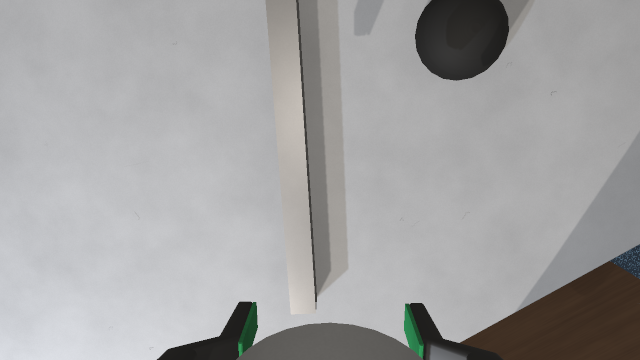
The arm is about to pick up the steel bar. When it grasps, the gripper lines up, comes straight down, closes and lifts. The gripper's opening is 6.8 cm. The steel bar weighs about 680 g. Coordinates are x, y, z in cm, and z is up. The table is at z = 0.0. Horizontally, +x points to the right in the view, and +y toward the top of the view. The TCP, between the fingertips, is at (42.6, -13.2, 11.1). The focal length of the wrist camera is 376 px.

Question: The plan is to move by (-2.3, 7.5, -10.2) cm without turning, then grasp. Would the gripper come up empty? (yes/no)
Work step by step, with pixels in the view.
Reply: Open fingertips: (247, 130) and (347, 130)
Their height above the table: 0.9 cm
Way in: clear.
The fingers overlap it by 1.3 cm from their tips.
Width at the pads: 1.8 cm
Once gripped, the pads press on it head-on.
Weight: about 680 g
Center of mass: (294, 166), 2.5 cm horizontally from the middle of where it's gripped
The pads can hold that.
Answer: no
